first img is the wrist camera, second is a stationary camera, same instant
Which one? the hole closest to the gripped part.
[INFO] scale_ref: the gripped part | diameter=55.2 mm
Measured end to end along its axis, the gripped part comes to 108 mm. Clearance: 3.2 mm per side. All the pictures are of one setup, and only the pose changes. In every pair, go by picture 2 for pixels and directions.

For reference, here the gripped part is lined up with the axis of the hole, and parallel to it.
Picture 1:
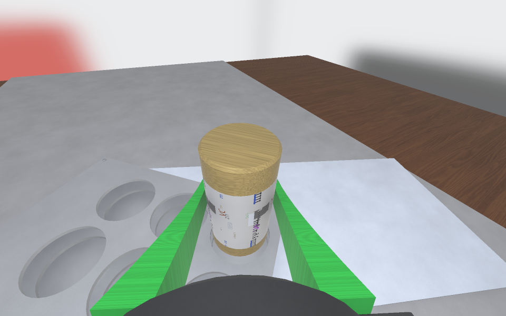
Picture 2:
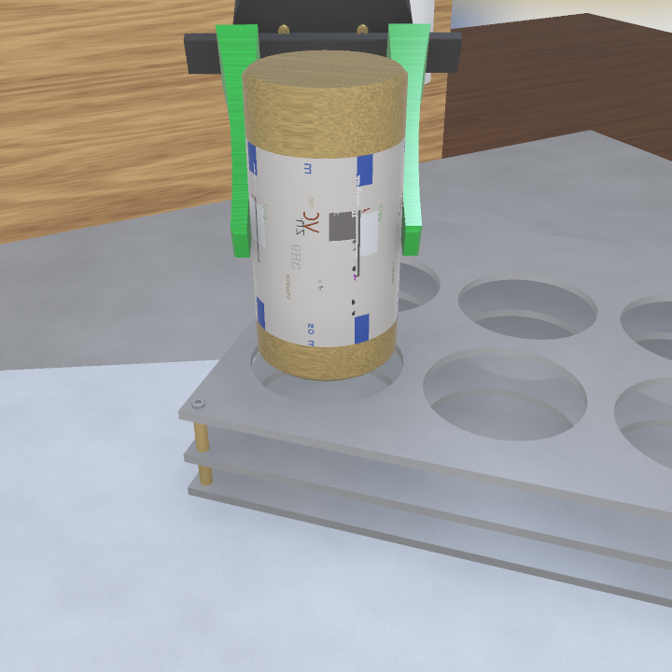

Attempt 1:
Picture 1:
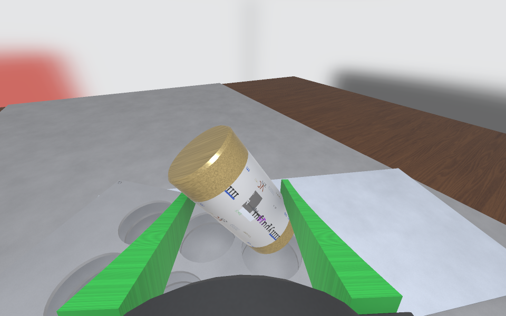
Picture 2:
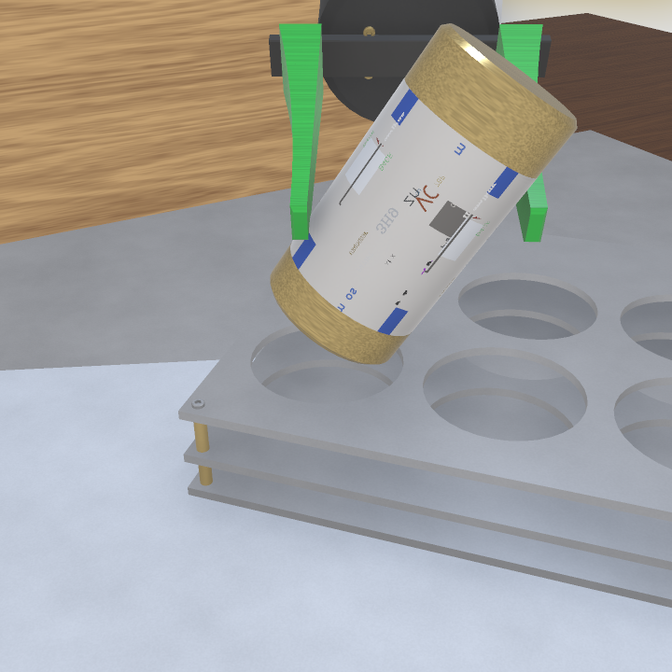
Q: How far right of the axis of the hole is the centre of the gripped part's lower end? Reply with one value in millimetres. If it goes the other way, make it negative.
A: 1.2
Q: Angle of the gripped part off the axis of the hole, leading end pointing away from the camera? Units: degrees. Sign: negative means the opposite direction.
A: -1
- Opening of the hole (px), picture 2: (327, 358)

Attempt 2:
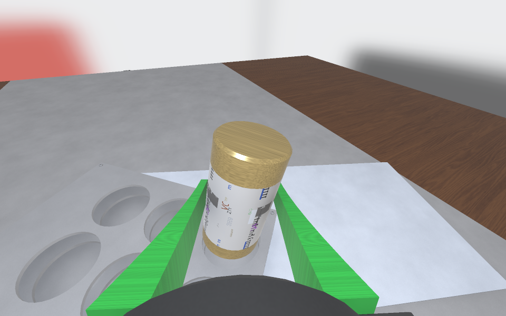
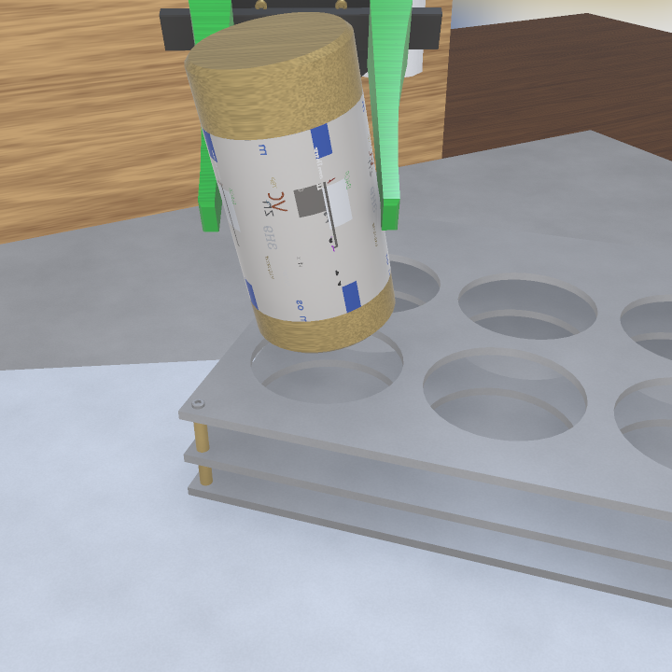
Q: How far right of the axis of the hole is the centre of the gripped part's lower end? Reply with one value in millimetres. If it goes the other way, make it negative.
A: 0.0
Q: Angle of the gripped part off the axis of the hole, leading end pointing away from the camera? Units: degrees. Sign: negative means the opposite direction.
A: 5
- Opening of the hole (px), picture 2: (327, 358)

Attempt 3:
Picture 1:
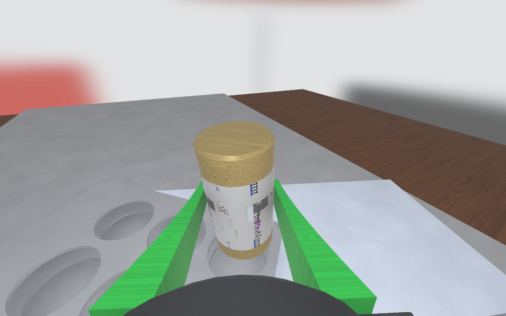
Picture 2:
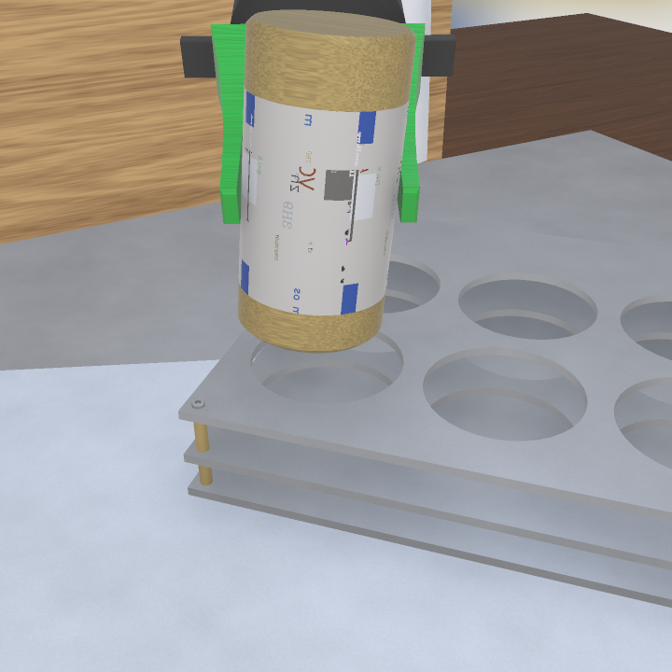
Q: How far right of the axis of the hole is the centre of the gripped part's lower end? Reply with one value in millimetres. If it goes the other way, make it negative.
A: -6.6
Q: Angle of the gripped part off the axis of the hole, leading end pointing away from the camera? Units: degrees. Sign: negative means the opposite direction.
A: -3
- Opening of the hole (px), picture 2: (327, 358)

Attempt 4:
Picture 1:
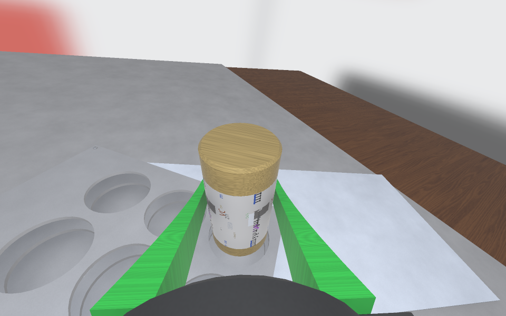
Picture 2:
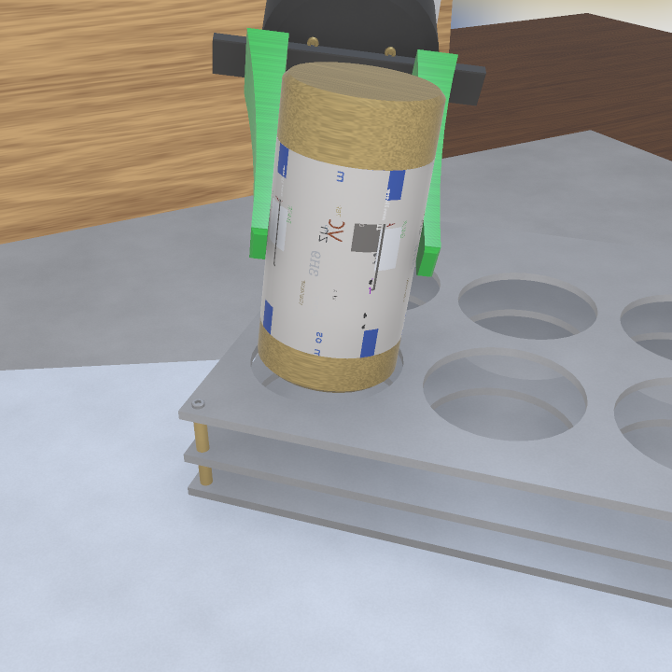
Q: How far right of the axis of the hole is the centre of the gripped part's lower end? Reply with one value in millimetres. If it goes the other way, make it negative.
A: -0.1
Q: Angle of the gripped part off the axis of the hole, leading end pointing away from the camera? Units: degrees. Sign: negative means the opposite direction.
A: -2
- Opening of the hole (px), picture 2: (327, 358)
